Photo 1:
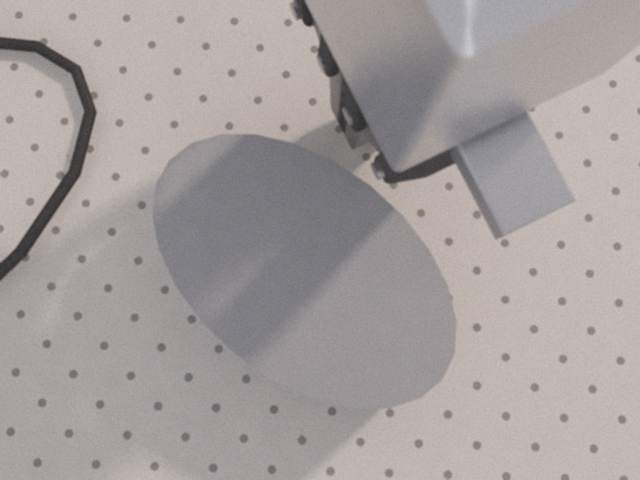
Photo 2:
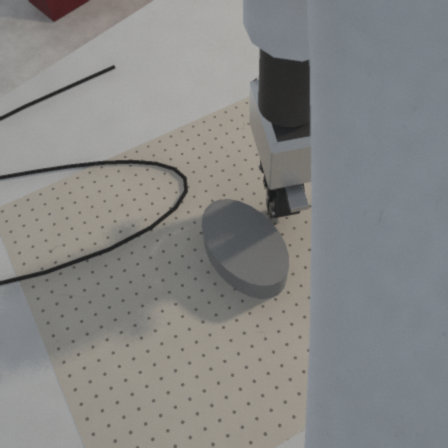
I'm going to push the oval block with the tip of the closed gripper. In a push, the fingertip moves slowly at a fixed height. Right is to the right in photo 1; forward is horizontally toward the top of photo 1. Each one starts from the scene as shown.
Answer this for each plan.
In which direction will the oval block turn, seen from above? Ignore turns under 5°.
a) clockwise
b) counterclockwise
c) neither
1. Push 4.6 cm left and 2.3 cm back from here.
b
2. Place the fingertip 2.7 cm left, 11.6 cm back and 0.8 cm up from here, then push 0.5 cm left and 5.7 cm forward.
a
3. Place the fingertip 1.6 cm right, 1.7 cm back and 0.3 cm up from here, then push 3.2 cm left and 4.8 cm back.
a
